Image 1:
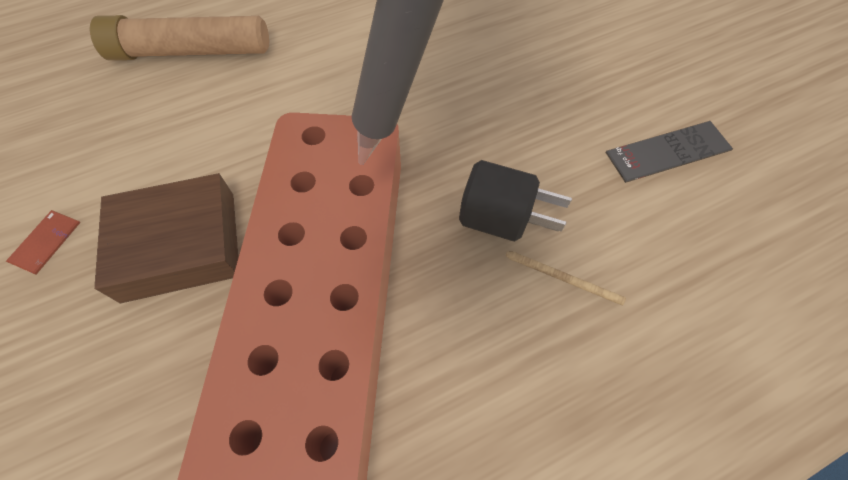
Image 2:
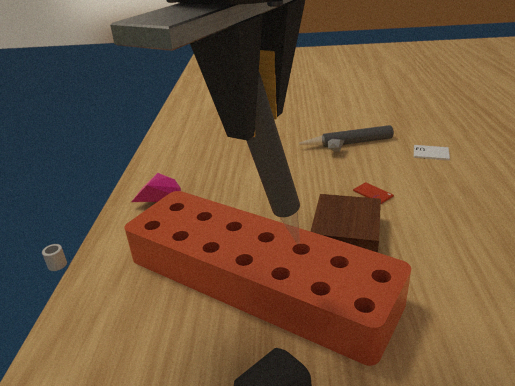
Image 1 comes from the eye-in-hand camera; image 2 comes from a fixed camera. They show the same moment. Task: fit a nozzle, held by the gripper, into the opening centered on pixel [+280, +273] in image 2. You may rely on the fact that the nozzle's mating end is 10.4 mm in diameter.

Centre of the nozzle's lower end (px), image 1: x=361, y=162
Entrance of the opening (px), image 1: x=353, y=237
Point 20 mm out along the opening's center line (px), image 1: x=346, y=212
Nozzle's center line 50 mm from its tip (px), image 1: x=389, y=69
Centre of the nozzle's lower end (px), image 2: x=298, y=242
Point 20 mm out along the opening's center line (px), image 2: x=279, y=246
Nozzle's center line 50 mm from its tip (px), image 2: x=274, y=171
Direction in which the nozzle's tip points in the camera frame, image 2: [0.27, 0.71, 0.65]
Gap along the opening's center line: 32 mm
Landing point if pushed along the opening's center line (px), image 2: x=298, y=287
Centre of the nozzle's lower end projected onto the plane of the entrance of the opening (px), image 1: x=369, y=207

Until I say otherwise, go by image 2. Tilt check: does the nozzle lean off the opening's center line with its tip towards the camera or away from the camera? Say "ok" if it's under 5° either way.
Away

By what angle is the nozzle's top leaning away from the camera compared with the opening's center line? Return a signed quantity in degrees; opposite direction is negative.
-11

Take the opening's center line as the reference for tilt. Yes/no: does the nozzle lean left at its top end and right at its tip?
yes

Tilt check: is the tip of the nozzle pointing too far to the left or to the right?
right

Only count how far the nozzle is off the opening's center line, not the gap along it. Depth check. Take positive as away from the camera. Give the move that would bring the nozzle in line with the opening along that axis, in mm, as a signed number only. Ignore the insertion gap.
+12

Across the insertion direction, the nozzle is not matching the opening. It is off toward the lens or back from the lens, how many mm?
Toward the lens, 12 mm.
